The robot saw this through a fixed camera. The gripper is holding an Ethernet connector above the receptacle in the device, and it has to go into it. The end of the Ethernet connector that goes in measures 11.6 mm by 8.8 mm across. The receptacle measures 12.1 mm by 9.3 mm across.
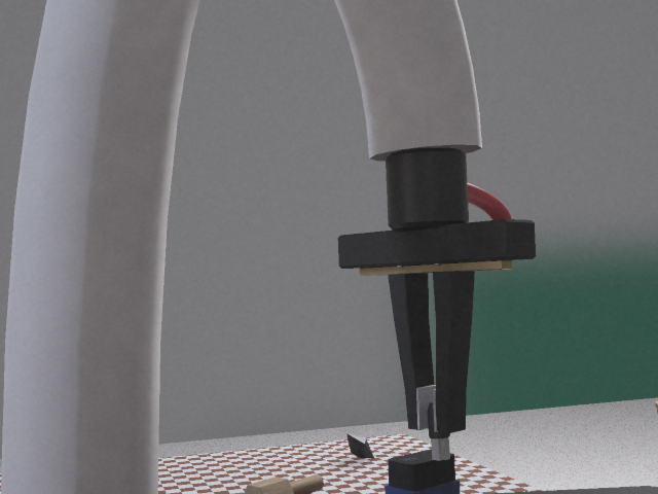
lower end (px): [441, 459]
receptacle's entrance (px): [408, 459]
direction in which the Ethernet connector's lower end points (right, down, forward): [0.07, 0.99, -0.10]
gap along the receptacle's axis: 2.3 mm
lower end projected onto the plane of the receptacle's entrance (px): [441, 462]
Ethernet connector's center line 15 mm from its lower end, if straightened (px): [440, 437]
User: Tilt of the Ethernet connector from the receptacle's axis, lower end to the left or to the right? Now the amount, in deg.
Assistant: right, 2°
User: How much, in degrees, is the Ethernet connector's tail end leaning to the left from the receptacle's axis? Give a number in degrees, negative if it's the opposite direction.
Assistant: 2
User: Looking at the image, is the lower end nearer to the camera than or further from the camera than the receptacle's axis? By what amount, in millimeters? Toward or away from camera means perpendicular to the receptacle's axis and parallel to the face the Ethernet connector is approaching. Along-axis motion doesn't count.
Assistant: Can't tell exactly from this view: probably between 18.0 mm nearer and 3.0 mm nearer. A closer look or another angle would help.
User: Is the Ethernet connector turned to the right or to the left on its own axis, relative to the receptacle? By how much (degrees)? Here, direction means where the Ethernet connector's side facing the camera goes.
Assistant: Unclear from this view: somewhere between 2° left and 27° right. I'd look again from closer, or from another side.
